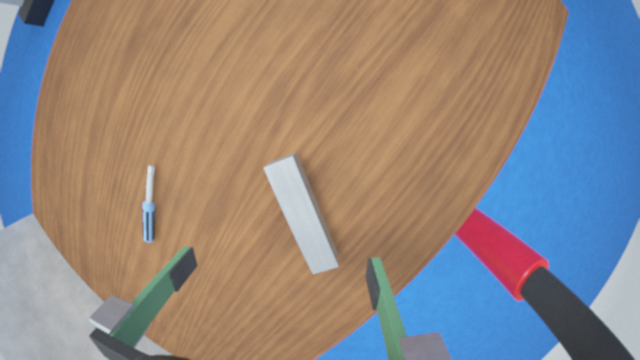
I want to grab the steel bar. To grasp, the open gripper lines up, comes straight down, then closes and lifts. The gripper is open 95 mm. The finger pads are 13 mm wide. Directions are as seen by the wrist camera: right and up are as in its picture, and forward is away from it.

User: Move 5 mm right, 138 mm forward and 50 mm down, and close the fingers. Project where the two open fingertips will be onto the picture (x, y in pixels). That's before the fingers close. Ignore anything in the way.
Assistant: [263, 261] and [346, 264]

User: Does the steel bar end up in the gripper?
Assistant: No

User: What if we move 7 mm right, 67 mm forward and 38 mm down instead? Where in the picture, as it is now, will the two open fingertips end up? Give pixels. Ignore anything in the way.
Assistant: [245, 275] and [357, 280]
